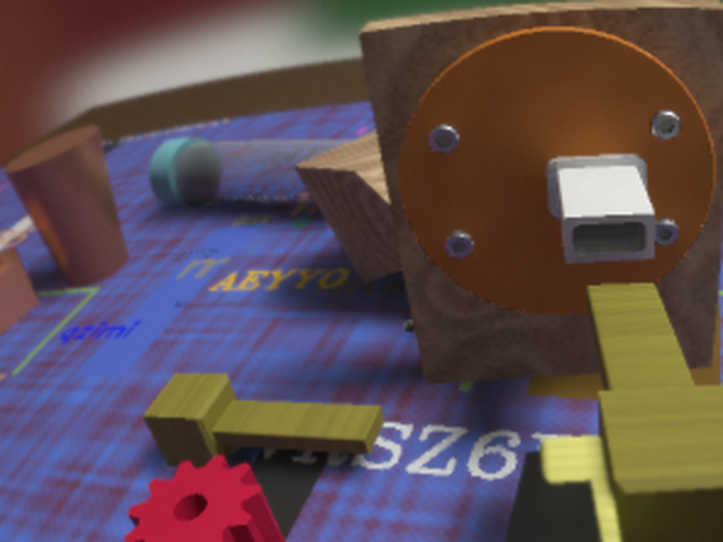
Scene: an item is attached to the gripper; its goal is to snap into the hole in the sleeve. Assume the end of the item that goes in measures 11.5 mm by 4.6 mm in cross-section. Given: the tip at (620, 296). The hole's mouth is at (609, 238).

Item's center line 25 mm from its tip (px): (645, 378)
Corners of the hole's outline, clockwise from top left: (572, 225), (646, 221), (646, 251), (573, 255)
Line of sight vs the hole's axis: 27.2°
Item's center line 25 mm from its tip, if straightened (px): (640, 390)
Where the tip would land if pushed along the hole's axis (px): (612, 263)
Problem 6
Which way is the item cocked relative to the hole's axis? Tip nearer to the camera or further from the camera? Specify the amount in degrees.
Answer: 4.1° further
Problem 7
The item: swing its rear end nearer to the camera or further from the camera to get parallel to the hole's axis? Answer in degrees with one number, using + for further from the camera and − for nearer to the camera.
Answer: 4.1
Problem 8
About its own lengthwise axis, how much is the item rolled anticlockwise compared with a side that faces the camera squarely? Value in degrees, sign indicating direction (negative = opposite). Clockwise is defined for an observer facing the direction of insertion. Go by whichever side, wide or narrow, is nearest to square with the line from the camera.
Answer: -15.9
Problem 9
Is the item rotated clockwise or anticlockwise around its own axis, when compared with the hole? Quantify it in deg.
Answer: 1.2° clockwise
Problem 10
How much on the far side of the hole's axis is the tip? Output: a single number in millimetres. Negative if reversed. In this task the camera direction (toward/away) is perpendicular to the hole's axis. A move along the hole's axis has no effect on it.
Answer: 4.9
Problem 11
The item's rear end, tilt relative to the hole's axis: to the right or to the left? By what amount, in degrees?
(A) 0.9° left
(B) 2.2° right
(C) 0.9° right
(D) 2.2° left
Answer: B
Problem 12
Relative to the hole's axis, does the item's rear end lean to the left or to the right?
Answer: Right
